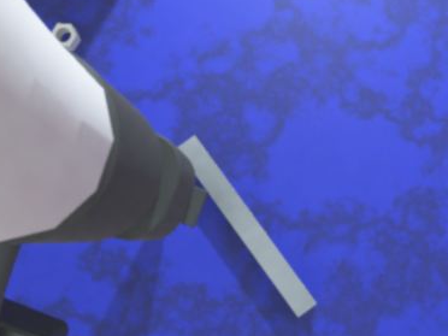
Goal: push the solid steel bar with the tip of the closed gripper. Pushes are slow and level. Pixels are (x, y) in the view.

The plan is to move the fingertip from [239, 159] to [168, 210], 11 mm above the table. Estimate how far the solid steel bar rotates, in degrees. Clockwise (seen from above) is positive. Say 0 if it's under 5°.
-36
